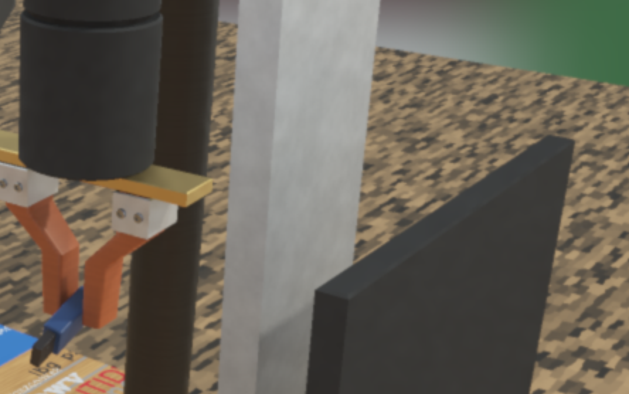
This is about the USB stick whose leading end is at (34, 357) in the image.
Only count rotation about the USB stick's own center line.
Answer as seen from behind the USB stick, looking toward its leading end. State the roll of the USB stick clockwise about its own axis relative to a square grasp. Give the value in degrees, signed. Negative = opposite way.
-16.7
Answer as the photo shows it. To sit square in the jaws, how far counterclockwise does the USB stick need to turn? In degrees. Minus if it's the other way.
16.7
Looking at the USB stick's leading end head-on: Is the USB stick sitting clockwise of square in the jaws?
Yes
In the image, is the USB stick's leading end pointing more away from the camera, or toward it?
Toward
